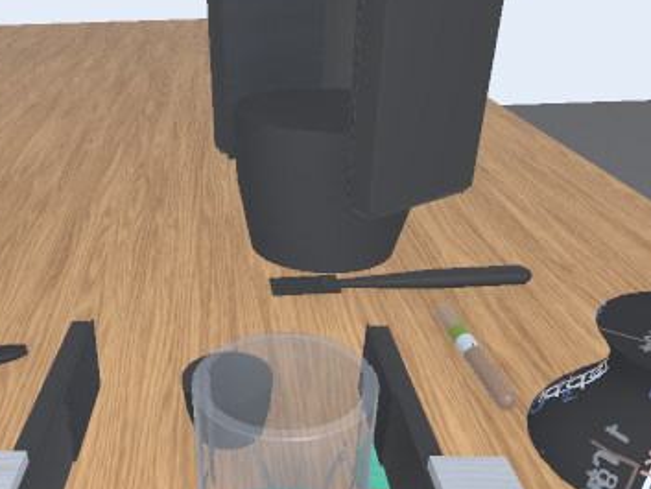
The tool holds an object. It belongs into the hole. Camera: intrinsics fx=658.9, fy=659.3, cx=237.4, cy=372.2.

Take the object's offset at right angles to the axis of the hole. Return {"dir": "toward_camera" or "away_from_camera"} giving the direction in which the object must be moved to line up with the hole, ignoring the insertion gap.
{"dir": "toward_camera"}
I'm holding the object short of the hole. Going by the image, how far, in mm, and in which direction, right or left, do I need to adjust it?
6.6 mm, left
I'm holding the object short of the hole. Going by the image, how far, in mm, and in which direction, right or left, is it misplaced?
6.6 mm, right
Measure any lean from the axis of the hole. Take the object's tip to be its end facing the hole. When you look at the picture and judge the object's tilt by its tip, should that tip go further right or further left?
The tip should go further right.
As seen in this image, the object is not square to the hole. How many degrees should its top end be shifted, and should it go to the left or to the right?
2 degrees, to the left
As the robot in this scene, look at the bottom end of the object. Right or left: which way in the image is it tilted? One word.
left
